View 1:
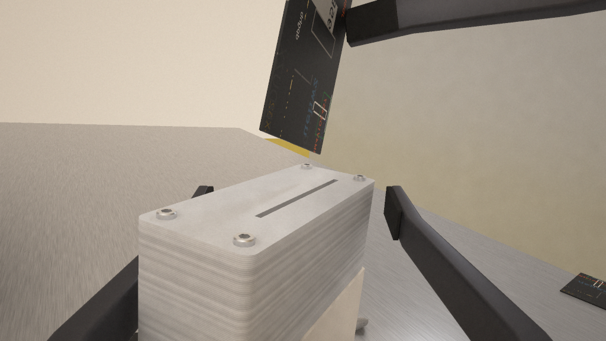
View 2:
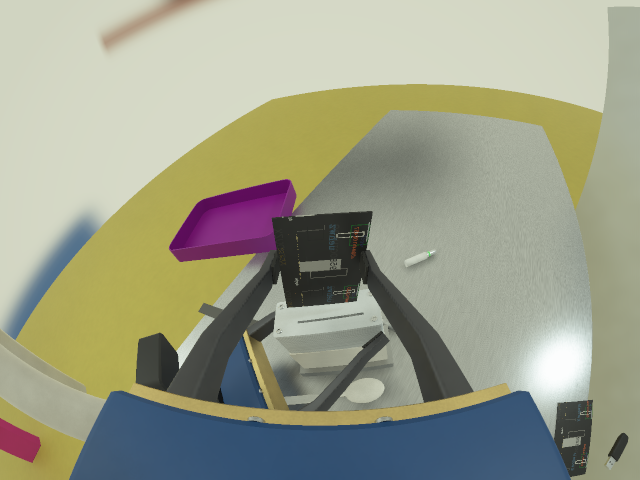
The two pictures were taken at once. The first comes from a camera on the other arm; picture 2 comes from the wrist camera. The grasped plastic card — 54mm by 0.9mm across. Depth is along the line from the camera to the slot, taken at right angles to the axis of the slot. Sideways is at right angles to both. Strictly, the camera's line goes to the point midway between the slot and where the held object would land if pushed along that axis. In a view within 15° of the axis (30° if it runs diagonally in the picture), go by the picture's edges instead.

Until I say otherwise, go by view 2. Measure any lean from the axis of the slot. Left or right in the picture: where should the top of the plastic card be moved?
Left
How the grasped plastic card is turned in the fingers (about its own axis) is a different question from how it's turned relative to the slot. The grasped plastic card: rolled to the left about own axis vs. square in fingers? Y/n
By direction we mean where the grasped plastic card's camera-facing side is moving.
no
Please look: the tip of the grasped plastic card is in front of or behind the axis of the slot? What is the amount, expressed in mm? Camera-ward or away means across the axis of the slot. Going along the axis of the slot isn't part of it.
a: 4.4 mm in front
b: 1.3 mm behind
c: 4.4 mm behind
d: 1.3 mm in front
c
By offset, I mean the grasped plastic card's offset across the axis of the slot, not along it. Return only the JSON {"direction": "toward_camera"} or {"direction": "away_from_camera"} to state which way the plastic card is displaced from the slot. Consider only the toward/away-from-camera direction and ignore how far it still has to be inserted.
{"direction": "away_from_camera"}
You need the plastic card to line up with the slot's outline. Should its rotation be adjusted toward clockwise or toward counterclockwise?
It should be adjusted toward clockwise.
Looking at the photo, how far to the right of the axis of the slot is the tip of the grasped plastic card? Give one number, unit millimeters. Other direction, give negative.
-0.5
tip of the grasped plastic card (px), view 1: (295, 145)
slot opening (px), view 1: (304, 194)
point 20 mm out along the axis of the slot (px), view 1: (310, 135)
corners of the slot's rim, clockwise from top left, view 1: (255, 215), (333, 179), (338, 180), (261, 217)
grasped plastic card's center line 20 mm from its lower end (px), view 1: (308, 84)
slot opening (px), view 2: (329, 318)
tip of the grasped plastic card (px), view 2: (322, 304)
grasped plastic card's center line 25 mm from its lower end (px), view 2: (322, 285)
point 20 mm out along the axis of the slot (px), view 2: (323, 306)
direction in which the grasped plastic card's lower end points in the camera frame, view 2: [0.00, 0.73, 0.68]
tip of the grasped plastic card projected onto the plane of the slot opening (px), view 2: (327, 314)
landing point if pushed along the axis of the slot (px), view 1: (290, 193)
